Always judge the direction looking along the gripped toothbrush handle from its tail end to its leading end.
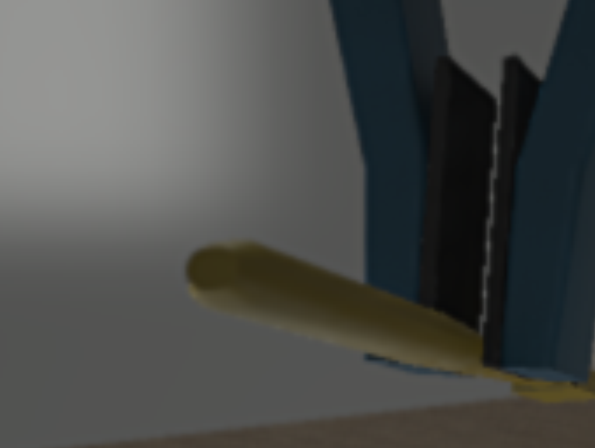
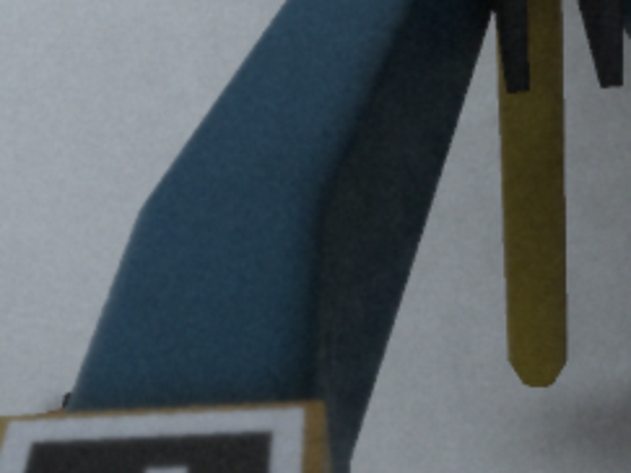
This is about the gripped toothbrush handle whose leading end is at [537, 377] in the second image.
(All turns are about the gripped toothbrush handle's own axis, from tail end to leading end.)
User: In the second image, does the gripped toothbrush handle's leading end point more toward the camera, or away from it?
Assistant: Away
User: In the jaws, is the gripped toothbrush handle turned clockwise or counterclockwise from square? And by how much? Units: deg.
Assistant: 7° clockwise
